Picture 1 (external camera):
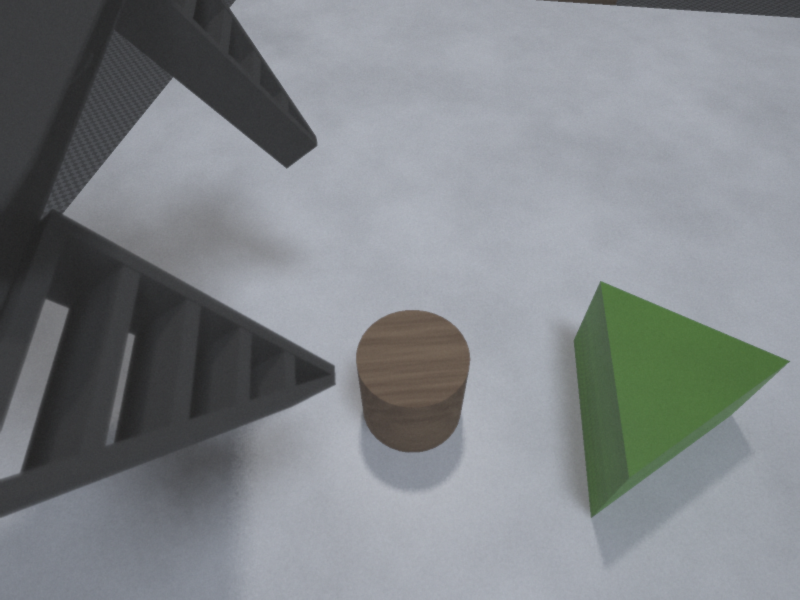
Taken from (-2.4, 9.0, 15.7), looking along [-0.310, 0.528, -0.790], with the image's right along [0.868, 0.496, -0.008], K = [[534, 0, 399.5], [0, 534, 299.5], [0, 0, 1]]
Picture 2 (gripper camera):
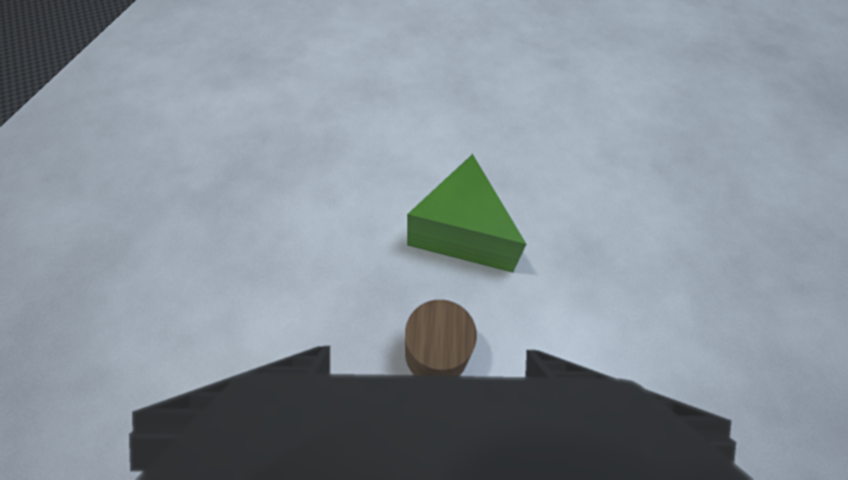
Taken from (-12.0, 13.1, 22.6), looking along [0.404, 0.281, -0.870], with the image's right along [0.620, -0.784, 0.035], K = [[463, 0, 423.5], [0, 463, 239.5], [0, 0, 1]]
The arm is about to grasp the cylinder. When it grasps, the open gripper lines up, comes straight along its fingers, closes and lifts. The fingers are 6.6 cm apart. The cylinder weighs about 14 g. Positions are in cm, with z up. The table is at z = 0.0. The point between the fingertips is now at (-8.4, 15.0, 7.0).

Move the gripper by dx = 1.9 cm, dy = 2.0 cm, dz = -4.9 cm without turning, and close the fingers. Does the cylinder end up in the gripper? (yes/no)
yes

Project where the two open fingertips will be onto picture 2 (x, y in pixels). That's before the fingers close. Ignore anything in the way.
(342, 330) and (486, 332)

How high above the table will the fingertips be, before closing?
2.1 cm

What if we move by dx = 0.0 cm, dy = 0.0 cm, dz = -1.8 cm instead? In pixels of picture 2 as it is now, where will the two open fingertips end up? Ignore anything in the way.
(337, 374) and (514, 377)

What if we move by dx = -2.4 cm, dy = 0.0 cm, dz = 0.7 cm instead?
(270, 418) and (488, 421)
